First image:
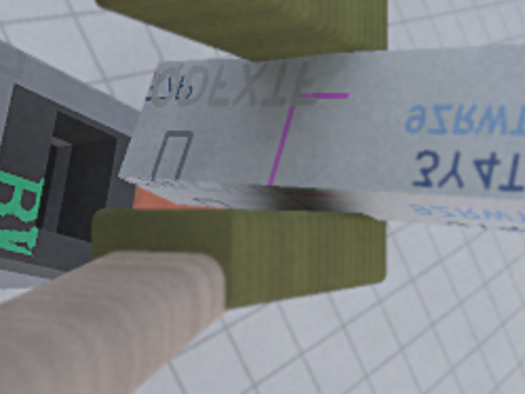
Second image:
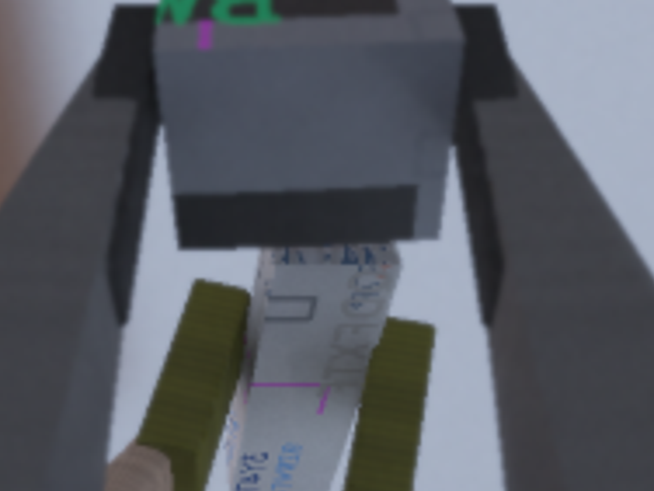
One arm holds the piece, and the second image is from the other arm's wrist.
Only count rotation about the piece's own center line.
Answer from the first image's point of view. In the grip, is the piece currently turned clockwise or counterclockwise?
clockwise

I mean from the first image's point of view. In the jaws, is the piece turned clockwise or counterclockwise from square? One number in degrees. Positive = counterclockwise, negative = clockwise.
-19

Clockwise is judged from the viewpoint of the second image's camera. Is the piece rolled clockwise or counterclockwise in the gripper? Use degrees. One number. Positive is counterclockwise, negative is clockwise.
19
